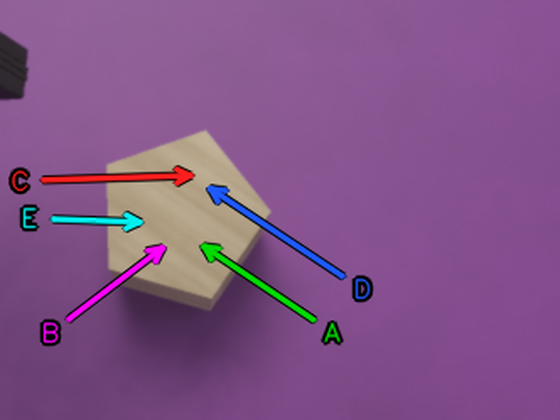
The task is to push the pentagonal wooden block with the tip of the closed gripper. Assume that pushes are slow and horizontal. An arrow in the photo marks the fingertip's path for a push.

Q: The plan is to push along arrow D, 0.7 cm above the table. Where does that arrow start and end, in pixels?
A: From [342, 276] to [210, 188]

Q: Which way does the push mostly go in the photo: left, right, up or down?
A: left

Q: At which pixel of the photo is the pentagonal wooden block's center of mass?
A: [181, 225]

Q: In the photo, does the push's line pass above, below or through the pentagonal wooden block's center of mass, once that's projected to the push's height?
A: Above it

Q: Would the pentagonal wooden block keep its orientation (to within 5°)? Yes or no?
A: No
